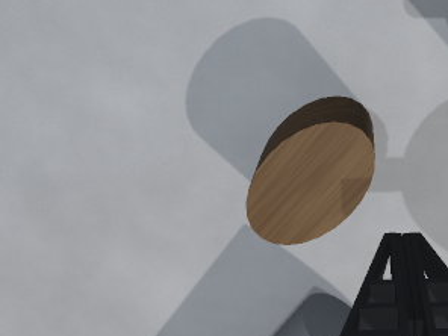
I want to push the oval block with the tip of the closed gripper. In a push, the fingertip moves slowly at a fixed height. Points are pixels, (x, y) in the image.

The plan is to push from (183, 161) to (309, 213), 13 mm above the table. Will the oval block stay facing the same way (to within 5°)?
No.
